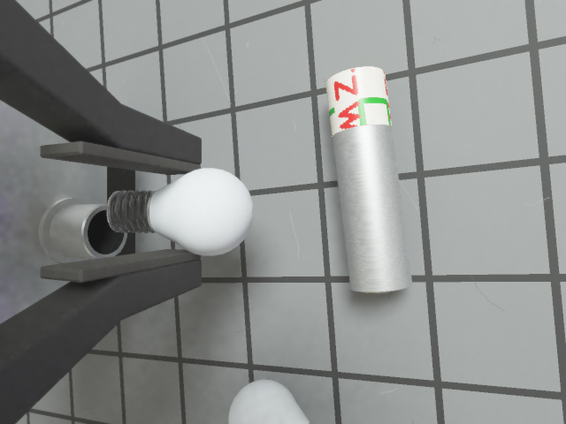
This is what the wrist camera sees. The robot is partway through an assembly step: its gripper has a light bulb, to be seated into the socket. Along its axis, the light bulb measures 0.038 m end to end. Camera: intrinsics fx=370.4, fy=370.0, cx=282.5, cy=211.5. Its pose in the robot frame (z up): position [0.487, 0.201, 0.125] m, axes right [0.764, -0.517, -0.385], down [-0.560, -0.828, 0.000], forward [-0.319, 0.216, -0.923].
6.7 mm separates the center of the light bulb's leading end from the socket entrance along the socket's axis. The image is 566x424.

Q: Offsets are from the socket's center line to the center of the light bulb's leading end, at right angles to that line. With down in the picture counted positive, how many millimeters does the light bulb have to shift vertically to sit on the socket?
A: 5.9 mm
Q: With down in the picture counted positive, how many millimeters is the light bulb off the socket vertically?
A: -5.9 mm
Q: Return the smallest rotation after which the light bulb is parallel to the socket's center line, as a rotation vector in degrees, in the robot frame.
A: [-10, -14, 0]
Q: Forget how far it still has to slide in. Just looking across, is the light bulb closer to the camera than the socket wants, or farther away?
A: closer
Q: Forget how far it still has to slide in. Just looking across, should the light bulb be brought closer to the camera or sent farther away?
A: farther away
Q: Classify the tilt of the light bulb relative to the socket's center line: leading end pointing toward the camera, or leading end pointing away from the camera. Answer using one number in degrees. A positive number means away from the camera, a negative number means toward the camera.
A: -17
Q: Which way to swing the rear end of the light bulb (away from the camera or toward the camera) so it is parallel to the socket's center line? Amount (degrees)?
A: 17° toward
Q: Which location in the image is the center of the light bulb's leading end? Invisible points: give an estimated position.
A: (117, 211)
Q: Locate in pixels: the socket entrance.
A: (107, 232)
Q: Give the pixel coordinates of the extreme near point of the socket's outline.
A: (87, 232)
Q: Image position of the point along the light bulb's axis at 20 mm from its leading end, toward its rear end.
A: (187, 211)
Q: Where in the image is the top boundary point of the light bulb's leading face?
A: (118, 190)
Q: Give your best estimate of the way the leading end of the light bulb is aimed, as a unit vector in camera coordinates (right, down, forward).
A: [-1.00, 0.00, 0.09]
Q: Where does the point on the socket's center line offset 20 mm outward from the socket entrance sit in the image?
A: (161, 233)
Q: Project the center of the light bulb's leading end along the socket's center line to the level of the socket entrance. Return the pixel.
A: (100, 211)
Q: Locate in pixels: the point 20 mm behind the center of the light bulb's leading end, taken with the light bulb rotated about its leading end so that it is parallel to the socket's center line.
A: (175, 211)
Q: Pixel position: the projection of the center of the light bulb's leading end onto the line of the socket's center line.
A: (124, 232)
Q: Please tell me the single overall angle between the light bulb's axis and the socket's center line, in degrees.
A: 17
